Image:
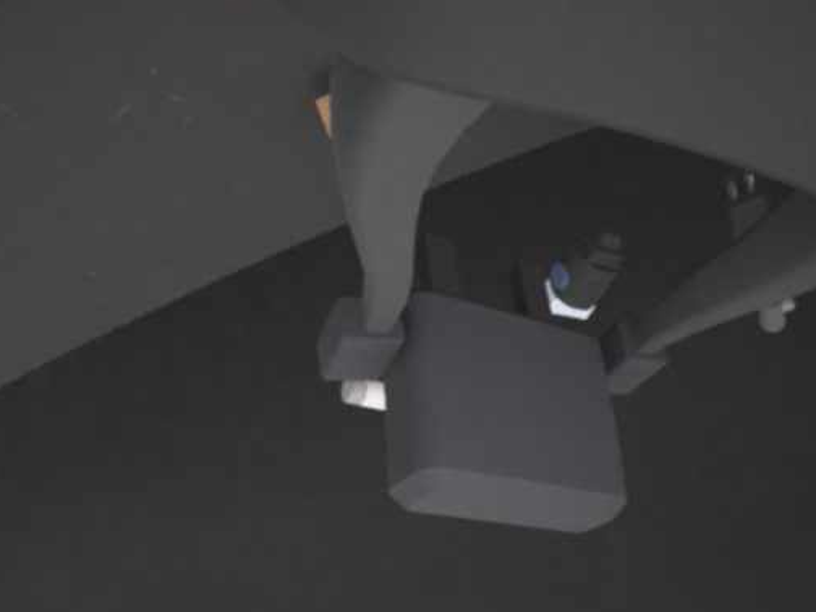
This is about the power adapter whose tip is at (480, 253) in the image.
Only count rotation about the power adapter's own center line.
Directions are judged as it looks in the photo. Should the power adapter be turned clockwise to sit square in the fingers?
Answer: No
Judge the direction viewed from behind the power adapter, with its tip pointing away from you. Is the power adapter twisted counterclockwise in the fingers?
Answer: No
